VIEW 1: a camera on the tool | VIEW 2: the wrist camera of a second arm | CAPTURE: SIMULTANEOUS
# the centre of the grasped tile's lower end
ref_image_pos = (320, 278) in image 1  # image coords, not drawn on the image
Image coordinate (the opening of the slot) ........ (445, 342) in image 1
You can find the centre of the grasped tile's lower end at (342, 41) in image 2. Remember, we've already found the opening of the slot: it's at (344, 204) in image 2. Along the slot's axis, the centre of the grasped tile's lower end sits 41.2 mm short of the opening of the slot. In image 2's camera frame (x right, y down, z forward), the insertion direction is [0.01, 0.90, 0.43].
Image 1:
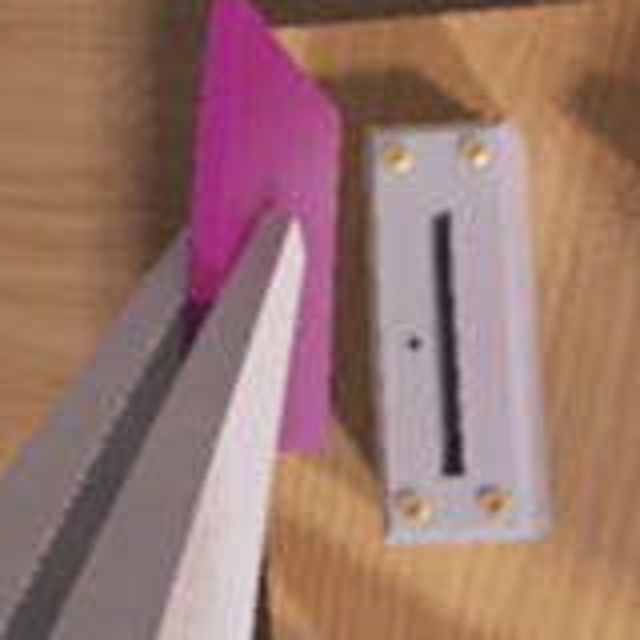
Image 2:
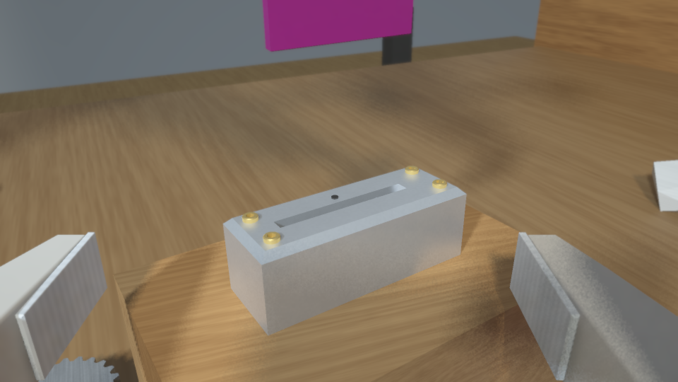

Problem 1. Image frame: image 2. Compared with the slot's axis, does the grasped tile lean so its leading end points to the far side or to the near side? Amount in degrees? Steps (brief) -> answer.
If it were straight, the grasped tile would be seen about 81° from end-on
It's seen about 77° from end-on
Its back end leans 81 - 77 = 4° to the near side, so its leading end points to the far side
Final answer: 4 degrees to the far side
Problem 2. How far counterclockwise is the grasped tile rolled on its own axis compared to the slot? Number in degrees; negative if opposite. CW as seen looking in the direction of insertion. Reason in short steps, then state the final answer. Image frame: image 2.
Across its leading end, its midline runs from (268, 50) to (407, 32)
Matched to the slot, that would run from (270, 52) to (404, 31)
So it's rolled about 4° clockwise
Final answer: -4
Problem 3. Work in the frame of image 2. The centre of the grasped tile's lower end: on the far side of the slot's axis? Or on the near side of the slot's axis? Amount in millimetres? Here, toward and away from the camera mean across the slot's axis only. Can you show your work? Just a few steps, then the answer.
Leading end at (342, 41), slot at (344, 204)
Gap along the axis ≈ 41.2 mm
Pushed straight in, it lands at (344, 190)
Its miss has a component of 13.3 px to the far side
Scale that way ≈ 1.59 px/mm
Offset = 13.3 / 1.59 = 8.4 mm
Final answer: 8.4 mm to the far side
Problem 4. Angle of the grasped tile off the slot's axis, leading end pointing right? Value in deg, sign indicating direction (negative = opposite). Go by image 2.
-1
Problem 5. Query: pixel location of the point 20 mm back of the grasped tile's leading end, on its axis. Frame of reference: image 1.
(275, 256)
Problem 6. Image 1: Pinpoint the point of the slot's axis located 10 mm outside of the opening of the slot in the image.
(431, 337)
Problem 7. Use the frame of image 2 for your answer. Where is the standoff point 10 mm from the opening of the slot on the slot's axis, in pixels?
(343, 169)
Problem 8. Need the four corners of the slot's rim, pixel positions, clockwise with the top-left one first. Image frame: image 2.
(273, 221), (398, 183), (406, 188), (280, 227)
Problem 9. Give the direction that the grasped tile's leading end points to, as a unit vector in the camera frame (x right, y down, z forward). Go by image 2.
[0.00, 0.88, 0.48]
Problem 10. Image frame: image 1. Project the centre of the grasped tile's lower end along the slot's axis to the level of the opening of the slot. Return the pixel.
(398, 314)
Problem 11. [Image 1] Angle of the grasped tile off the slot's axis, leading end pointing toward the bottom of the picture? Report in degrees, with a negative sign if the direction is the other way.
-1
